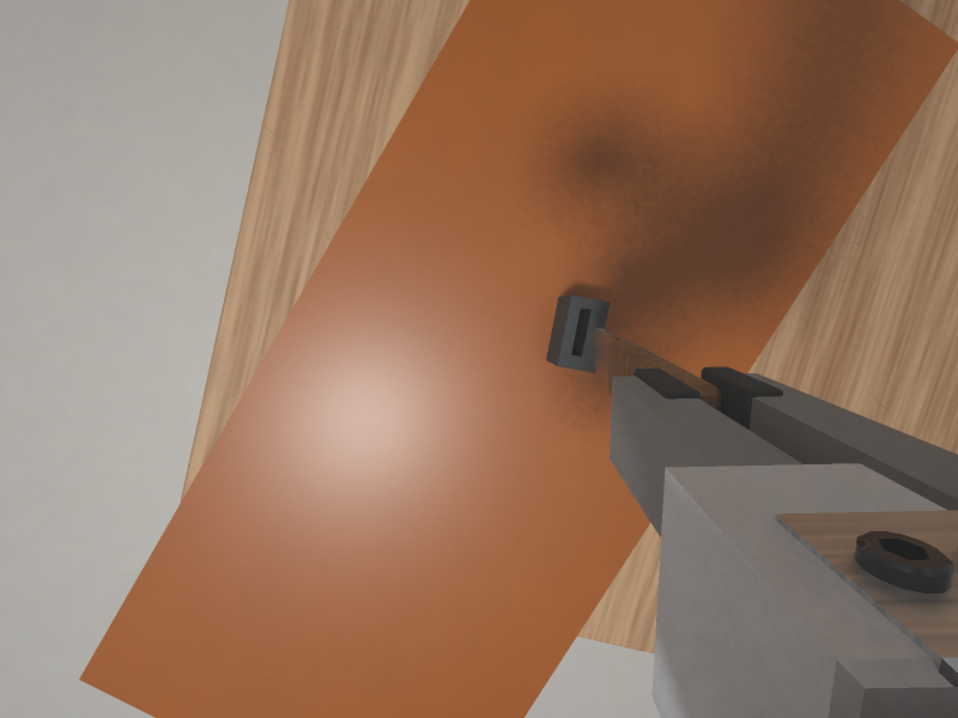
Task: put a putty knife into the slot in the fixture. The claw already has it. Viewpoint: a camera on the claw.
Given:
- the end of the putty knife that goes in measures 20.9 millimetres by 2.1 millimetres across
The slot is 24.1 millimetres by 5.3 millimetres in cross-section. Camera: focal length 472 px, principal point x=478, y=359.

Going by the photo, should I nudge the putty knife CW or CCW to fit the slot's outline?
Nudge it 15° CW.
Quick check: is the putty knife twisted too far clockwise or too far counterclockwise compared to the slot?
counterclockwise
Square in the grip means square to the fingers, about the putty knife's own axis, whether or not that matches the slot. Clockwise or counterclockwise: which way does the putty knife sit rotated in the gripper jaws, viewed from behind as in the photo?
Counterclockwise
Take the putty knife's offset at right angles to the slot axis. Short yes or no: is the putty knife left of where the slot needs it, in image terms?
Yes
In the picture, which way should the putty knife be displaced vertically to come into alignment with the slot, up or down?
Up
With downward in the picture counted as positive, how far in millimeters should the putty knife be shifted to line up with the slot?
-6.4 mm
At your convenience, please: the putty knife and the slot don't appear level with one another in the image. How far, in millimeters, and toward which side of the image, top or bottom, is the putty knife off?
Toward the bottom, 6.4 mm
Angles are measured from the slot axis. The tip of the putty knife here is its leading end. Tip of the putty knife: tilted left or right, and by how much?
Right by 2°
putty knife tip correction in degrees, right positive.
-2
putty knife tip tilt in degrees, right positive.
2
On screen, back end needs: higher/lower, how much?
Higher, 6°
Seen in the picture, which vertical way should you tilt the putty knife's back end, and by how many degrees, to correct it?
Up, 6°
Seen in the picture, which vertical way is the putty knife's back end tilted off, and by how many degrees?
Down, 6°
